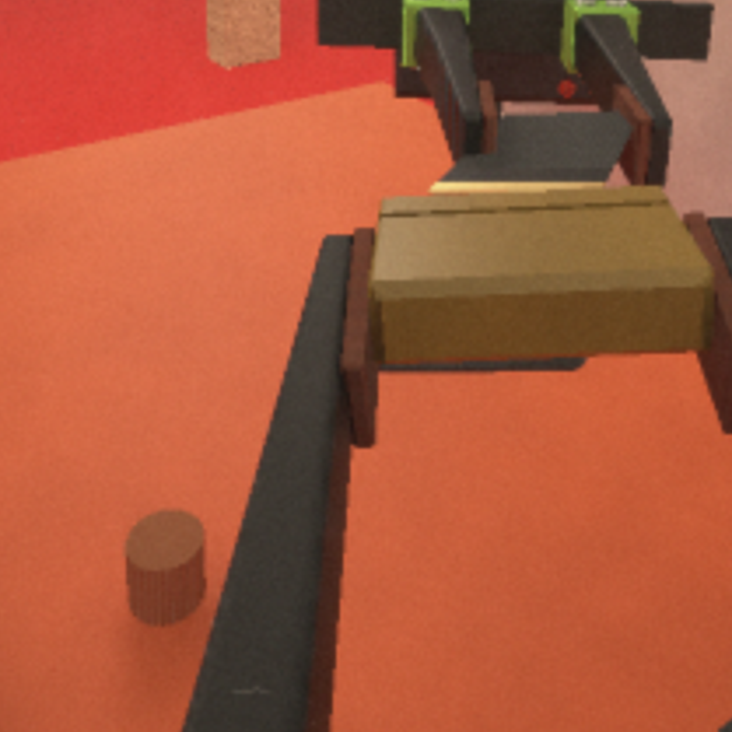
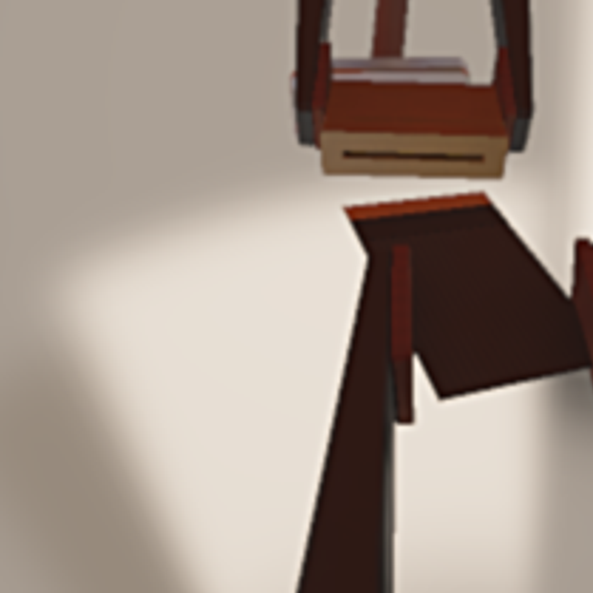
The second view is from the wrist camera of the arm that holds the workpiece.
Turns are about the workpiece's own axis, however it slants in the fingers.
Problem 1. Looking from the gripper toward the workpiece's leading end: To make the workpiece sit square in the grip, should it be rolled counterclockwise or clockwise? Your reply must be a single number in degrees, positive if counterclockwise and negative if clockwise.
11
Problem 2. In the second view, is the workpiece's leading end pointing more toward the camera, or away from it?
Away
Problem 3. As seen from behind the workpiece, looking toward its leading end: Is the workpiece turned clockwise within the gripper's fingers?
Yes
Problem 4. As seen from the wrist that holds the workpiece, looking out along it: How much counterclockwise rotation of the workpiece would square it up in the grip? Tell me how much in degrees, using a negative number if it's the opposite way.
11
